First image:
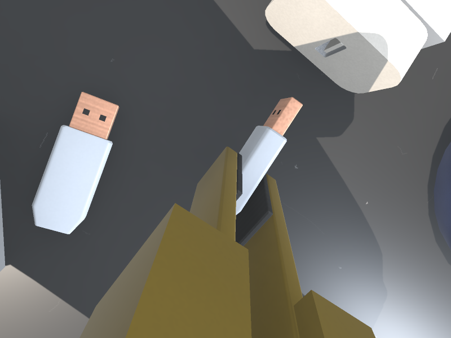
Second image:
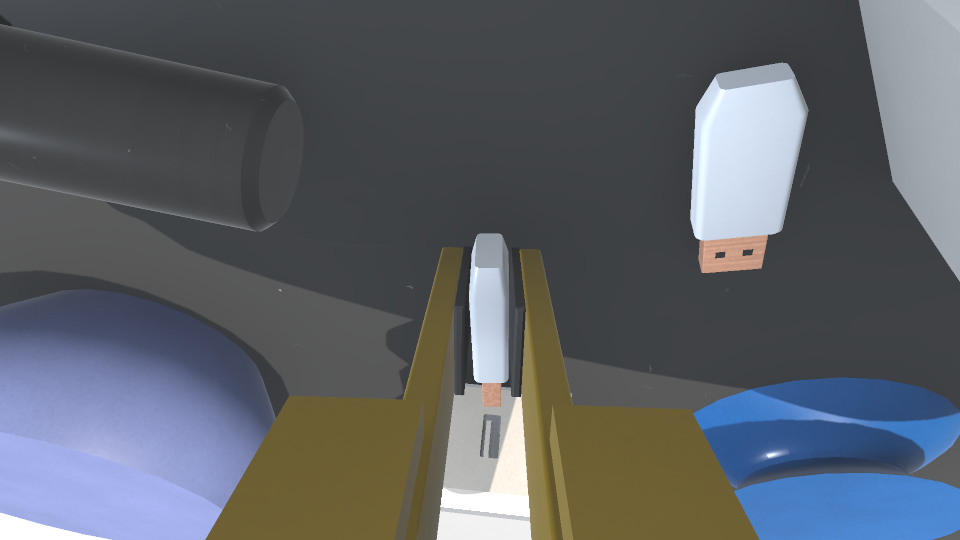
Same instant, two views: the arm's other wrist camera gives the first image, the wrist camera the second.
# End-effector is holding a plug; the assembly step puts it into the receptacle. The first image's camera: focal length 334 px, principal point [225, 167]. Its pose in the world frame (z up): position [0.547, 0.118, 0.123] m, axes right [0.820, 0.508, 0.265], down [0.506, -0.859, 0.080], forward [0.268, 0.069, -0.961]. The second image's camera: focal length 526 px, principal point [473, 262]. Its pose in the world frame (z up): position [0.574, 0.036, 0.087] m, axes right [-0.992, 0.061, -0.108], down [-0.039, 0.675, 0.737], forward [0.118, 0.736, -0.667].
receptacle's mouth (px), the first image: [329, 48]
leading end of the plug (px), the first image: [291, 101]
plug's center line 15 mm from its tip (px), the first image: [266, 139]
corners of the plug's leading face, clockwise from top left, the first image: [280, 98], [292, 96], [303, 104], [290, 105]
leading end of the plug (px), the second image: [492, 387]
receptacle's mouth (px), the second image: [490, 435]
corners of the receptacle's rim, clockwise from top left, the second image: [483, 413], [501, 415], [498, 458], [479, 456]
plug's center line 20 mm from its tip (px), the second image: [491, 334]
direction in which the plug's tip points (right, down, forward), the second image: [0.04, 0.76, 0.65]
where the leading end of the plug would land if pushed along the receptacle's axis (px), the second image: [491, 423]
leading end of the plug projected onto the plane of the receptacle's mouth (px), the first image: [324, 51]
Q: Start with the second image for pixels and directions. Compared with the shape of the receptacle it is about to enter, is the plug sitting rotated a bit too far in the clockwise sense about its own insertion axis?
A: No
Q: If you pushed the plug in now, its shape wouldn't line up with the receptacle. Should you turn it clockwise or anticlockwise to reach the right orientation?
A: Turn it clockwise.
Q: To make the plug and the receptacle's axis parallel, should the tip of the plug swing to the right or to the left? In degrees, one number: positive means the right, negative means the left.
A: -2
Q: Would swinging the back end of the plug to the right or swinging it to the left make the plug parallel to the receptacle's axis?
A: right
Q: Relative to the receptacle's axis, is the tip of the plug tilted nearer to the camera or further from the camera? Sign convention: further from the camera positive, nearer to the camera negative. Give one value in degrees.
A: -7
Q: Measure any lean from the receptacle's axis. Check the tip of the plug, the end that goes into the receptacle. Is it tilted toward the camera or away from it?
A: Toward the camera
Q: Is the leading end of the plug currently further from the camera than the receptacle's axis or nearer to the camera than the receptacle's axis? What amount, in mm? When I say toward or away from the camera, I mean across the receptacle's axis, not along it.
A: 4 mm further
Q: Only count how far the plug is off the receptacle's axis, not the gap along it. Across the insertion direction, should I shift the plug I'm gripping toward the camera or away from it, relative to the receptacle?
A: I should shift it toward the camera.
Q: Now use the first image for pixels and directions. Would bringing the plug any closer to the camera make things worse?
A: No
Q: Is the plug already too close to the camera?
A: No
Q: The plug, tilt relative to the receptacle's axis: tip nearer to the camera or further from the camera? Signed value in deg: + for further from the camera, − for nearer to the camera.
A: -7
